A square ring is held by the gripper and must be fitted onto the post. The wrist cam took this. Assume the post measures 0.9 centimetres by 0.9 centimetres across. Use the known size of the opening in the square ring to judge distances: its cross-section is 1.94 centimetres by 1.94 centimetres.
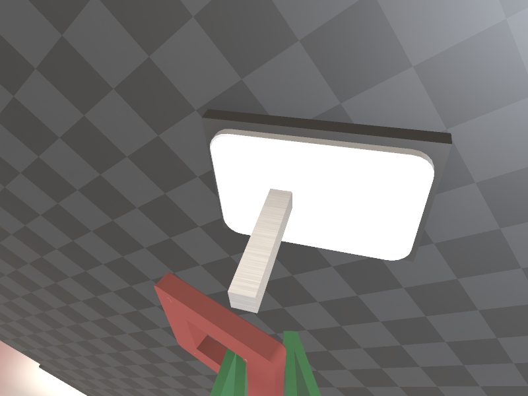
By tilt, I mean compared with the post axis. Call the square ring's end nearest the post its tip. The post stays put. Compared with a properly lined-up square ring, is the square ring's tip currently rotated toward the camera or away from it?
The tip is rotated 6° toward the camera.
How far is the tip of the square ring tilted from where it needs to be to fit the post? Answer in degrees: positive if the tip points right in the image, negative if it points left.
+17°
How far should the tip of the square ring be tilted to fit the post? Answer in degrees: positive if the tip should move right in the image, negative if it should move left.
-17°
